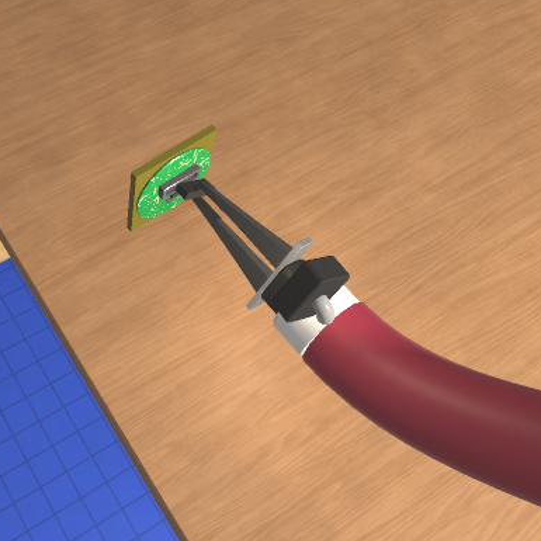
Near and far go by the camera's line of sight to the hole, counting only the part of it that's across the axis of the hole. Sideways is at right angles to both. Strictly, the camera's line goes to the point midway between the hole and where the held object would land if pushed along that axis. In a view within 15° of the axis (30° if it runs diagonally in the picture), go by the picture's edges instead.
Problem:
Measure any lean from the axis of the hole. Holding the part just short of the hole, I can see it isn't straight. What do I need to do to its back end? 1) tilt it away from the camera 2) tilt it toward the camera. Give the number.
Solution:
1

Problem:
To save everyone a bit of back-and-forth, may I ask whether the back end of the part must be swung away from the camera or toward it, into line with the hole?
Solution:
Away

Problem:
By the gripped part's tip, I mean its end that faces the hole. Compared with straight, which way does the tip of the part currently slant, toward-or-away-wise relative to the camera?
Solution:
Away from the camera

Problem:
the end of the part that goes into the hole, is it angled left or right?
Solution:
left

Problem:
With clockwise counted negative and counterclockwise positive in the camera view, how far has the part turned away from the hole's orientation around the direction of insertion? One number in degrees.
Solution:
-27°

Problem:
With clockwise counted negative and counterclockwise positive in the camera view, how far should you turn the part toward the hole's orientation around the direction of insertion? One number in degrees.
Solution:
+27°

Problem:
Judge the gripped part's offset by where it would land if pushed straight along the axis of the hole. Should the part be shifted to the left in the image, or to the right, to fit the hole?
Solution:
It should be shifted to the left.

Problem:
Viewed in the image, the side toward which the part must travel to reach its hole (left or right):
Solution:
Left

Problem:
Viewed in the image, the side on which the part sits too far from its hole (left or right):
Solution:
Right
